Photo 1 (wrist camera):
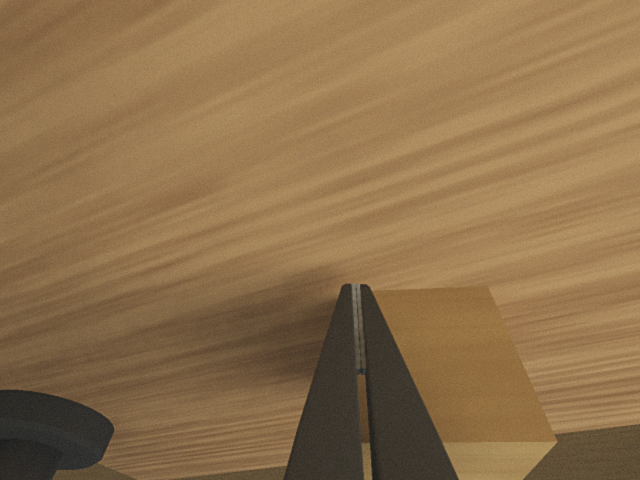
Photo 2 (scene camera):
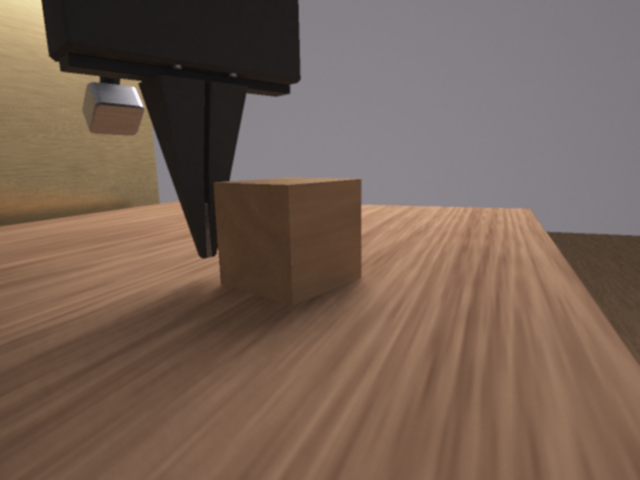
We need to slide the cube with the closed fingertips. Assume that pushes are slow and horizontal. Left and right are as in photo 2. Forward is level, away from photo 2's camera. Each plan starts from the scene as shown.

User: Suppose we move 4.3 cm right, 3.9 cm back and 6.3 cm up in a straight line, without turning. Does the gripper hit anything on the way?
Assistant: Yes.

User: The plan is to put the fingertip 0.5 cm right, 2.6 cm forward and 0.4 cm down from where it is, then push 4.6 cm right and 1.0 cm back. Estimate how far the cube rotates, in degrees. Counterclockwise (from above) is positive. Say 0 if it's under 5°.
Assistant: -14

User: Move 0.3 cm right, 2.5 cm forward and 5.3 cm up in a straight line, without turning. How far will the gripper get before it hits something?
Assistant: All the way

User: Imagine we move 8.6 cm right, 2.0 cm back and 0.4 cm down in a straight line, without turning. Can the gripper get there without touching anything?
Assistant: No
